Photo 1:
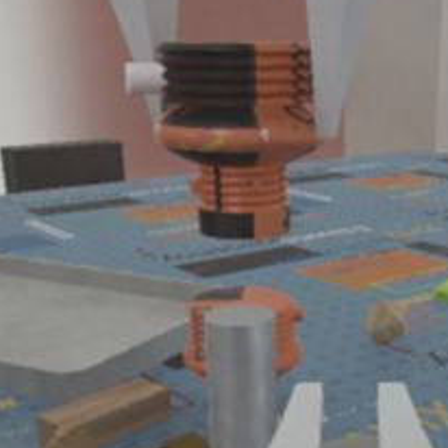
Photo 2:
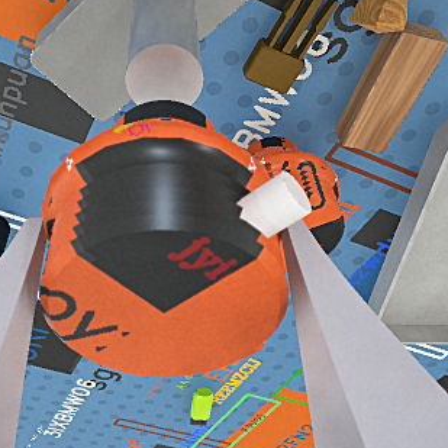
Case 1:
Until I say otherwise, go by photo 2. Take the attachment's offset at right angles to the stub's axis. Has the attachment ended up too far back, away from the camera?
Yes

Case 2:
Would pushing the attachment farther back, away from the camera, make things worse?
Yes

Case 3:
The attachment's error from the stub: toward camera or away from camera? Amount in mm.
Away from camera, 5.0 mm.
